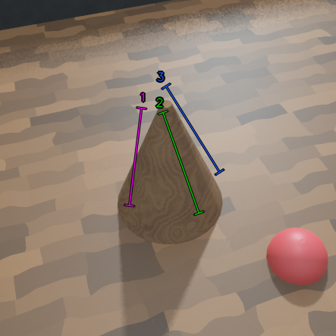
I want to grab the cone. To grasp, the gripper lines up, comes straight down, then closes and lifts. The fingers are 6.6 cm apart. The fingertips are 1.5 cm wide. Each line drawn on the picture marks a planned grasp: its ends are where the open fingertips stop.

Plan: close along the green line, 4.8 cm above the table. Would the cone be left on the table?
No.
